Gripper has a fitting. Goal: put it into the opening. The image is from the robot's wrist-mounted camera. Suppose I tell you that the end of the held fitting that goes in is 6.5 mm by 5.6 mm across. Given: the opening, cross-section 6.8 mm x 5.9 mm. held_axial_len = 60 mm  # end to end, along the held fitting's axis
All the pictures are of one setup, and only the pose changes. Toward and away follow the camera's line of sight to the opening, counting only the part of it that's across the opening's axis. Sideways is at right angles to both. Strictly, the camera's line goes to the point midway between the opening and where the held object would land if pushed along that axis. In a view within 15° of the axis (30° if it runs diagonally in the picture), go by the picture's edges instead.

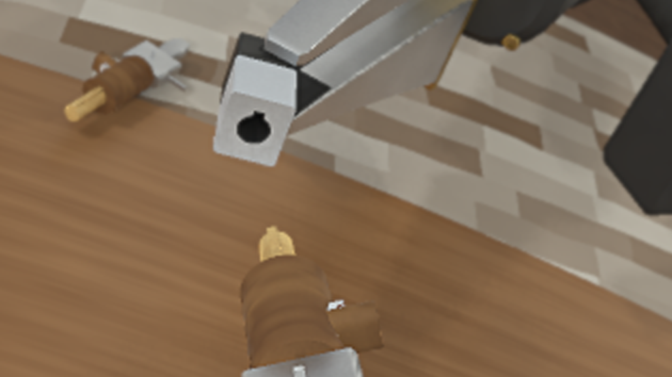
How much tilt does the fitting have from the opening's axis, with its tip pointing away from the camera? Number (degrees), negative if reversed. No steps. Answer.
8

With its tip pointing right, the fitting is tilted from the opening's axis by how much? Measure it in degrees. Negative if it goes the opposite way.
-7

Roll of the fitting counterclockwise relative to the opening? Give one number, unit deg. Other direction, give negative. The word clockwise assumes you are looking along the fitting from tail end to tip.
28
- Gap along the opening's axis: 29.2 mm

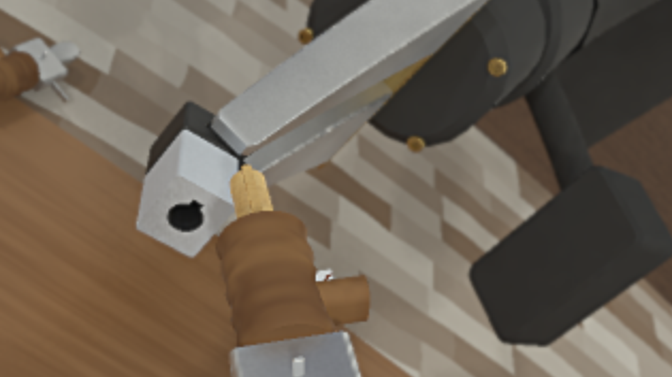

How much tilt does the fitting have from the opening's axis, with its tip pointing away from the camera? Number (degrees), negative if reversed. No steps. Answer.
-6

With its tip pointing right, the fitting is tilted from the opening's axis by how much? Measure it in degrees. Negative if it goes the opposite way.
-11

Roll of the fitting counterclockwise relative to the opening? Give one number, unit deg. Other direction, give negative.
38
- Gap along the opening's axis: 8.6 mm

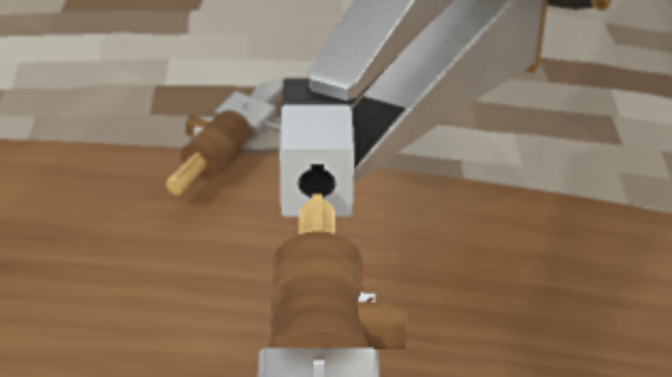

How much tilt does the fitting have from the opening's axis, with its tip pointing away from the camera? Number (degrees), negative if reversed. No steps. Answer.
0

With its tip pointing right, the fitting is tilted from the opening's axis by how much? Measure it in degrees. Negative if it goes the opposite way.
0

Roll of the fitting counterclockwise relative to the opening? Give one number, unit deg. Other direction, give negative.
0
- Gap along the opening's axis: 8.1 mm

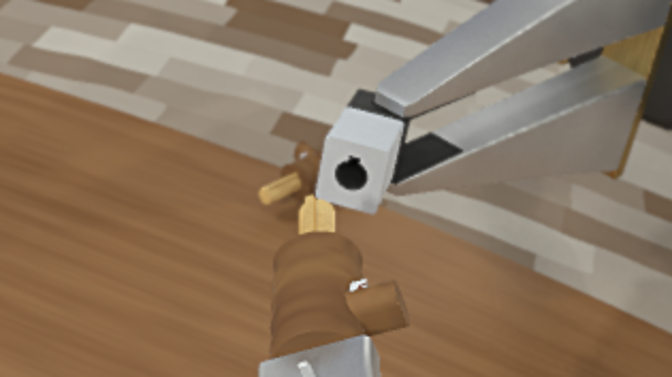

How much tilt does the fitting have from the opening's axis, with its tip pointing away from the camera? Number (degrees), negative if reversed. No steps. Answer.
0

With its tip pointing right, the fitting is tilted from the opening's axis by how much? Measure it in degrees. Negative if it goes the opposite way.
-17

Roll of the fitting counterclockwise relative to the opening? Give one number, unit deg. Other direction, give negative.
29
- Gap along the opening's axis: 26.7 mm

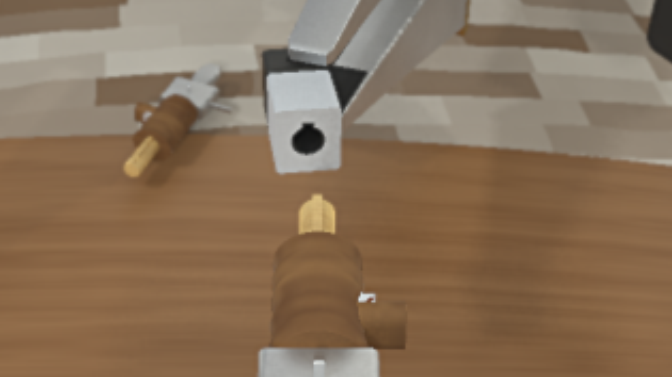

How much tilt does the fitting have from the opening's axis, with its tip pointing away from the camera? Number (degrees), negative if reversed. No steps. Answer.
2

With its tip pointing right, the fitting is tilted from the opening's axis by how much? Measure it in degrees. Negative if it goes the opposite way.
7

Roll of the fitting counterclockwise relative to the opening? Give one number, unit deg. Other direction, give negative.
0
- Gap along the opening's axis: 27.6 mm

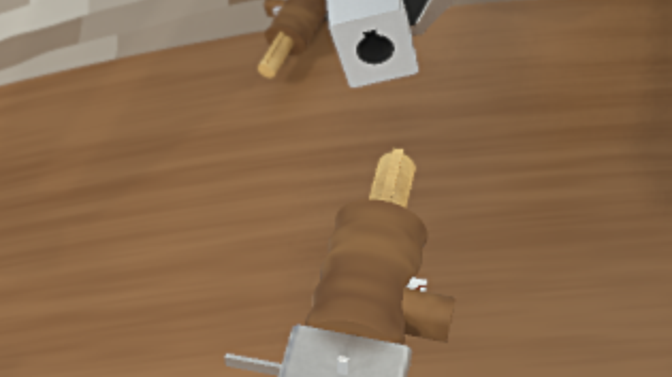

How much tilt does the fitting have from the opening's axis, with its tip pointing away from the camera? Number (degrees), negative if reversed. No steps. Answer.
-2

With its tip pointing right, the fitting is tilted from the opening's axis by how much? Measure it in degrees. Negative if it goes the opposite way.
16

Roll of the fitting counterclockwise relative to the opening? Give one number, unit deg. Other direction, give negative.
-16
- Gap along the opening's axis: 24.3 mm

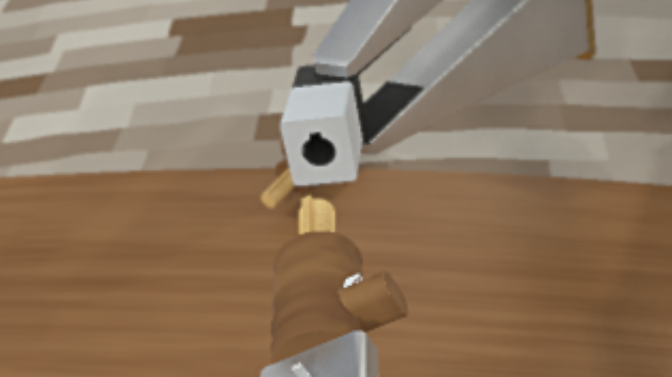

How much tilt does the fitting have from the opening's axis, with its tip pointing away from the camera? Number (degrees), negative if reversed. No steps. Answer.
-2

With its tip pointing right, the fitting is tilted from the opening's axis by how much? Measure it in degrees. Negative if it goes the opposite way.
-7

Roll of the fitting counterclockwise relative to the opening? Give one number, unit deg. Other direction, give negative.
19
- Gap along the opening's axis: 25.5 mm

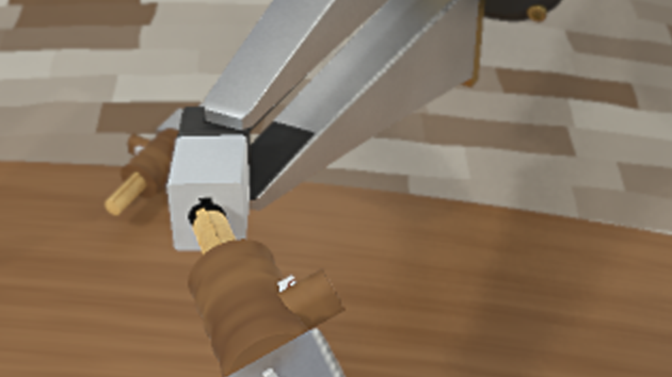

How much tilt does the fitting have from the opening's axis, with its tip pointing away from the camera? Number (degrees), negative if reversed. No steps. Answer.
4

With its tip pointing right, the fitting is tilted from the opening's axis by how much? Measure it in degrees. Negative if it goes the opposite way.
-18

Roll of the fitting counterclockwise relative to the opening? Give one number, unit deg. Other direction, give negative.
23
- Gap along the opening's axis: 4.6 mm
